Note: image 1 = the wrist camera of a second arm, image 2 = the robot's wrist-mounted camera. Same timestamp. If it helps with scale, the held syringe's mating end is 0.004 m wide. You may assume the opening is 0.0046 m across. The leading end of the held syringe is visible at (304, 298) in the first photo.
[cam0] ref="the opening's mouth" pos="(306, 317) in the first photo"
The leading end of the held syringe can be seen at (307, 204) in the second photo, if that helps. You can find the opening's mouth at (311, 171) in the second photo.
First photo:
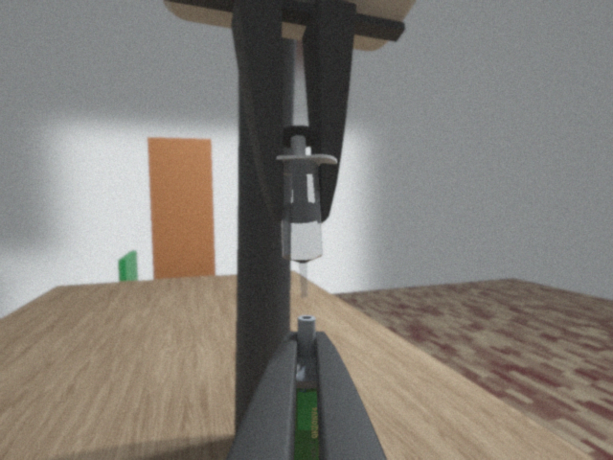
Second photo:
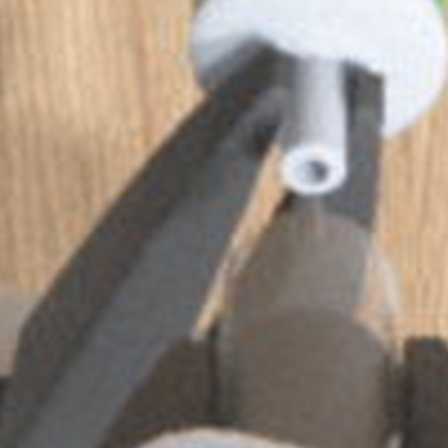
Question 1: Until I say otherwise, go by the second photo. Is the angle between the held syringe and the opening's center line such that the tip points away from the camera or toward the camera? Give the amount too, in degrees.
Away, 18.2 degrees
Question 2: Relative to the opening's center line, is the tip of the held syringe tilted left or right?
Left
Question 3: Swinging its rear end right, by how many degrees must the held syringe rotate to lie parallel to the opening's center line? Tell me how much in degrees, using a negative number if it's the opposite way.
-1.8
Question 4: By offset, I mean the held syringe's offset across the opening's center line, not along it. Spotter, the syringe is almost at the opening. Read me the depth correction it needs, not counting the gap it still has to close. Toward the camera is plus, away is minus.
-2.8 mm
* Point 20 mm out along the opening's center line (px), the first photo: (306, 272)
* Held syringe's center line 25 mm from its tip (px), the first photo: (302, 243)
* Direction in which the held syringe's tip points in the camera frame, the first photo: [0.04, 0.97, -0.24]
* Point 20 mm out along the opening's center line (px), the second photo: (304, 297)
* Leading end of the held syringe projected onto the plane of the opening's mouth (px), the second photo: (309, 155)
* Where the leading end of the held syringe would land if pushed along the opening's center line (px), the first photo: (304, 315)
